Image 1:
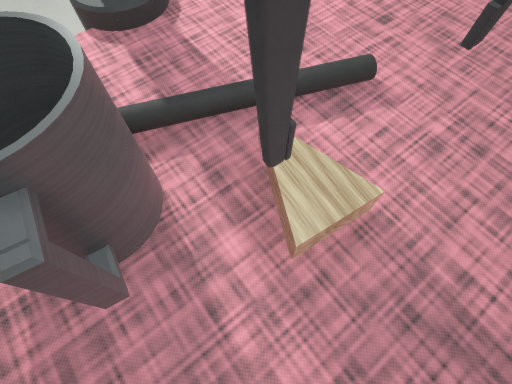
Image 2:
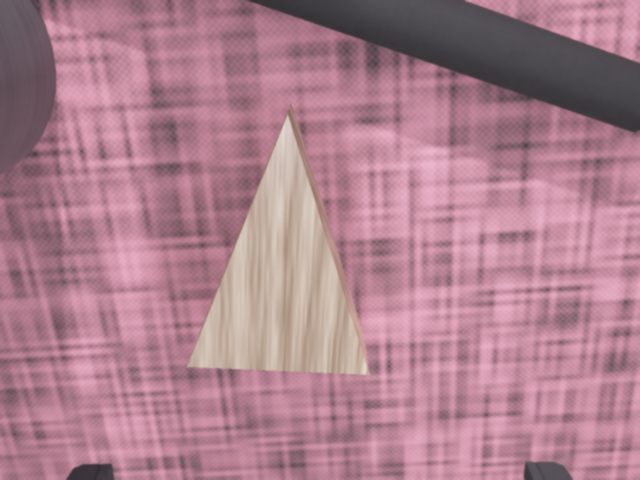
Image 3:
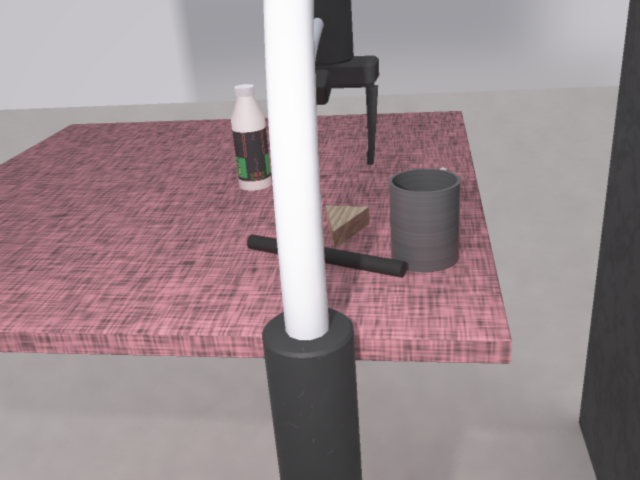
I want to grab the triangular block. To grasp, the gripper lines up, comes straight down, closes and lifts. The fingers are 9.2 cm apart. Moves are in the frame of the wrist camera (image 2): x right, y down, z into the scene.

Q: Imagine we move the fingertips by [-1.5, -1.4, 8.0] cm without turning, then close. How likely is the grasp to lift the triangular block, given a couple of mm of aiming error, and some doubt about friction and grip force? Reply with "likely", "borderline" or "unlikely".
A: borderline
